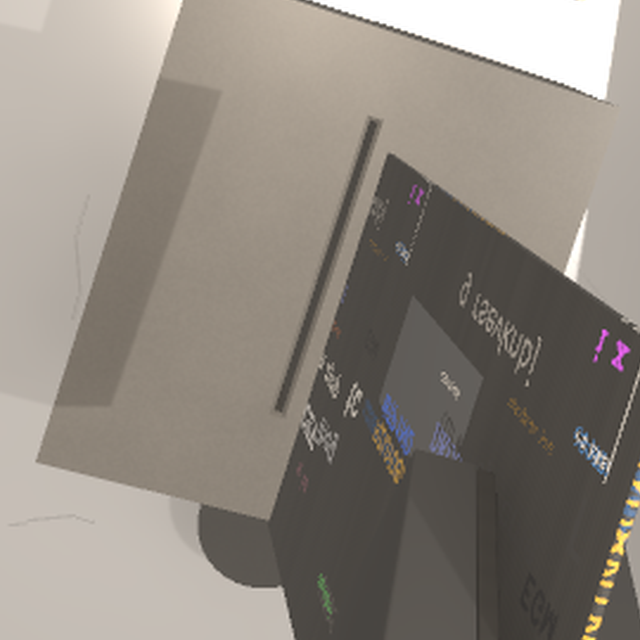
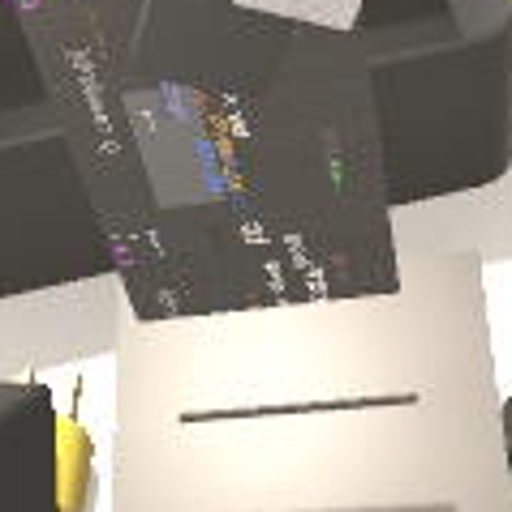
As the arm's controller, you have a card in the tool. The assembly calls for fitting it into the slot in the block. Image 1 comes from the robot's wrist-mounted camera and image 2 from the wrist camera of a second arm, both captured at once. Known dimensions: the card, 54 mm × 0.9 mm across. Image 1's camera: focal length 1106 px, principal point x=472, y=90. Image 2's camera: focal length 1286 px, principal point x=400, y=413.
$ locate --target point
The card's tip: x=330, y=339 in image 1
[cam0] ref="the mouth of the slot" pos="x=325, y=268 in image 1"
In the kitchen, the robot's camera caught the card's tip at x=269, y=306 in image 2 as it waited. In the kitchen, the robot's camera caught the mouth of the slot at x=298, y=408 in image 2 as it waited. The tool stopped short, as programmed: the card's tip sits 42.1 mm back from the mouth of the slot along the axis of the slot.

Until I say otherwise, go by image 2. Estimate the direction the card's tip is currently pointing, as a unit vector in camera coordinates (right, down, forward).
[0.10, 0.61, 0.79]
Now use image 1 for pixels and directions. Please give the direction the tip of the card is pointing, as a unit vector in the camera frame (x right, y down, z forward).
[-0.29, -0.10, 0.95]
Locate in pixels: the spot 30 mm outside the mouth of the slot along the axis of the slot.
x=327, y=321
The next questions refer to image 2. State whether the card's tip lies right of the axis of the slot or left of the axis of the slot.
Left
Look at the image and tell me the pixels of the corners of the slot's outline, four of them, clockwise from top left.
x=184, y=415, x=411, y=396, x=411, y=401, x=184, y=420
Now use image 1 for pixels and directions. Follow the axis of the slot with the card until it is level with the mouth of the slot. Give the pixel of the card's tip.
x=327, y=261
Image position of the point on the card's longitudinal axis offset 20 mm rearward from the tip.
x=357, y=390
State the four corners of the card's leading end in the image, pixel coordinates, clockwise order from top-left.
x=384, y=161, x=390, y=163, x=277, y=515, x=270, y=514
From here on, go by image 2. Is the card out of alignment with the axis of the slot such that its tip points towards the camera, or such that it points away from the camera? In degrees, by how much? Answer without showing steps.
9 degrees towards
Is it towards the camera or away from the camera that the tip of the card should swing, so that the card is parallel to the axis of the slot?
Away
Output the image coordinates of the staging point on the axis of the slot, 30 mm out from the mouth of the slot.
x=282, y=338
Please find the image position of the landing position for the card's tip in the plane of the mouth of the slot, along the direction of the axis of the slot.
x=292, y=409
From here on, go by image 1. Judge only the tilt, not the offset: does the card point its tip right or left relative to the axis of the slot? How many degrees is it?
9 degrees left
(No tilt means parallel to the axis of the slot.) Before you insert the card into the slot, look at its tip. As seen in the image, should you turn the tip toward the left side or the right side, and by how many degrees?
The right side, 9 degrees
